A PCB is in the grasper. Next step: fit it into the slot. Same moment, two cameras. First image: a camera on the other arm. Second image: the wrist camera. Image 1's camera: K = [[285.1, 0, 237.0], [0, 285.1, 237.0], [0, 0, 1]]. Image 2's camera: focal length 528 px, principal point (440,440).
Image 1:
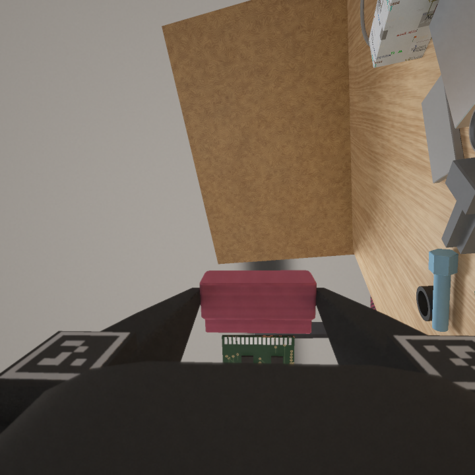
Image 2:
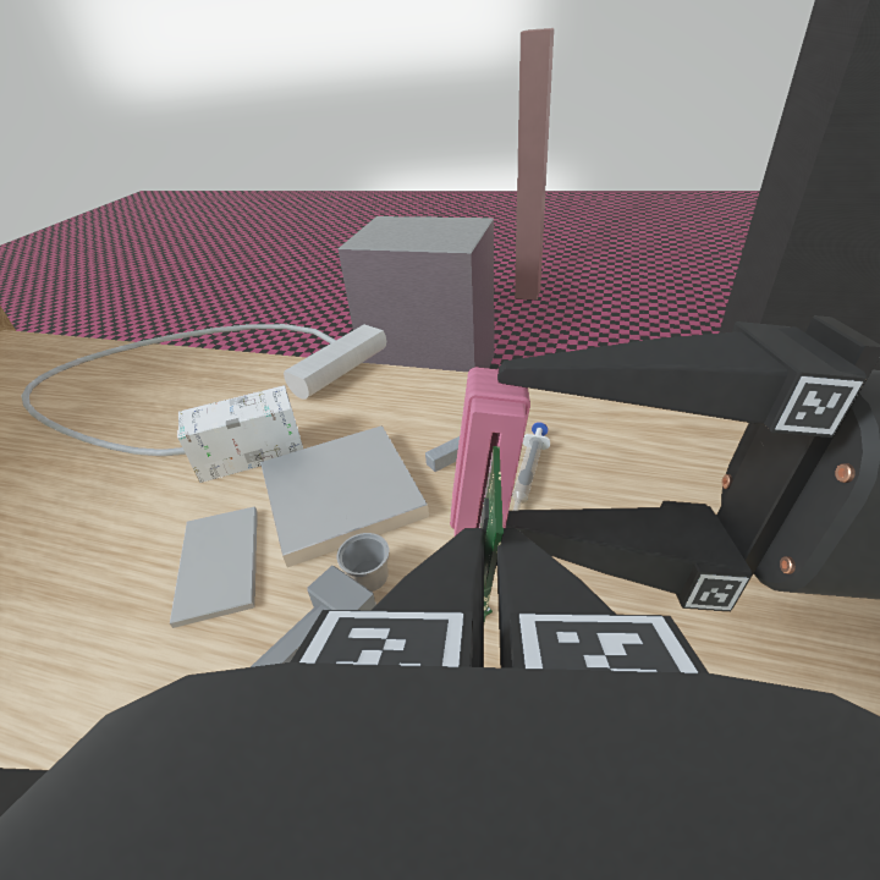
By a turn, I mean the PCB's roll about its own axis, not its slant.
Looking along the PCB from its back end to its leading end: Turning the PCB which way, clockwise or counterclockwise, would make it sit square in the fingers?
counterclockwise
